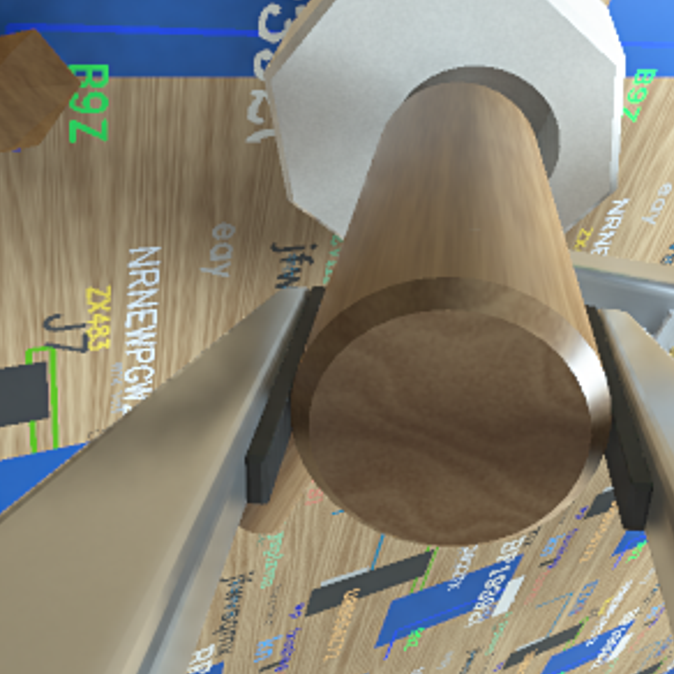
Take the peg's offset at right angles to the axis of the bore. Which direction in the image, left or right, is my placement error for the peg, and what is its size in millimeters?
Left, 3 mm
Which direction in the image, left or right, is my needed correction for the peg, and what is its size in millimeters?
Right, 3 mm
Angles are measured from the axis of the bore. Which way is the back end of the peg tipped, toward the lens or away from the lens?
Toward the lens
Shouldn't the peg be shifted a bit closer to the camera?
No
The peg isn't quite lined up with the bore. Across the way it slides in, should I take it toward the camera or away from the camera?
away
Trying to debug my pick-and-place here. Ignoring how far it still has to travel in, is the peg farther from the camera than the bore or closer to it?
Closer
